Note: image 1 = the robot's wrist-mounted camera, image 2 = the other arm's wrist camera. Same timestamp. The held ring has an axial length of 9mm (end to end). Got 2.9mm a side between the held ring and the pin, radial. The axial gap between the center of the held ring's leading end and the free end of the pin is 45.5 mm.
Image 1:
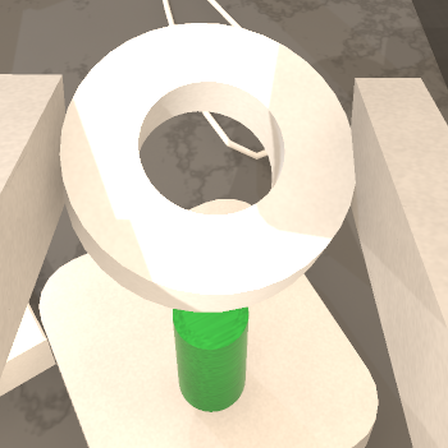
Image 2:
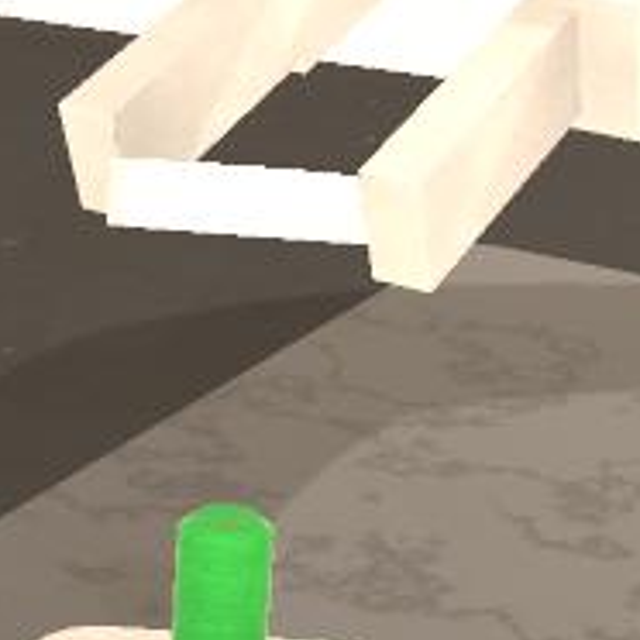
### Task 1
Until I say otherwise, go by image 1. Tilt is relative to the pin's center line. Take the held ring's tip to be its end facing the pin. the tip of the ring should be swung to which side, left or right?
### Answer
right

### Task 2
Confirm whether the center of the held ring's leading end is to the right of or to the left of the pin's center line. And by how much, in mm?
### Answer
left, 0.4 mm

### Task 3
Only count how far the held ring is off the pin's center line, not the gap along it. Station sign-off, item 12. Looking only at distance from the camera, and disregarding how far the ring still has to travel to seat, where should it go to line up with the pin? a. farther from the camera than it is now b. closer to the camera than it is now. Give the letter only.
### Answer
a

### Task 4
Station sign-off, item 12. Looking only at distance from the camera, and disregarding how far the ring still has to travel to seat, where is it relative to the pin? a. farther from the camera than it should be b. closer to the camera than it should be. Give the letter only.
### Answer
b

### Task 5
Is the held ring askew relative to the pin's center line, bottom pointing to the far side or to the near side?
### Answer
far side

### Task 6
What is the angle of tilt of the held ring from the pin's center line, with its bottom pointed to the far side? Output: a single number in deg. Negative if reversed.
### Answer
14
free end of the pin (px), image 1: (210, 307)
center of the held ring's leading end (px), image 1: (204, 171)
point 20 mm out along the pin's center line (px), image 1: (209, 252)
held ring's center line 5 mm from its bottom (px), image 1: (208, 158)
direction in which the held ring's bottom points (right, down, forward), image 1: [-0.16, 0.52, 0.84]
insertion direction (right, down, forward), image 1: [-0.02, 0.72, 0.70]
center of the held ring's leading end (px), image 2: (251, 235)
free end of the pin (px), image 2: (226, 518)
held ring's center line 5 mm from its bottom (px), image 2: (253, 201)
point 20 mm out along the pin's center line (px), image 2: (233, 398)
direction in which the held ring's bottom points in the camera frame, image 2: [-0.07, 0.99, 0.08]
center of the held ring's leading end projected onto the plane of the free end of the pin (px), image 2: (234, 515)
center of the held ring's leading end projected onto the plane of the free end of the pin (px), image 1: (208, 316)

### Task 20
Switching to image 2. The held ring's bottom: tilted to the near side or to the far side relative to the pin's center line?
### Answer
near side
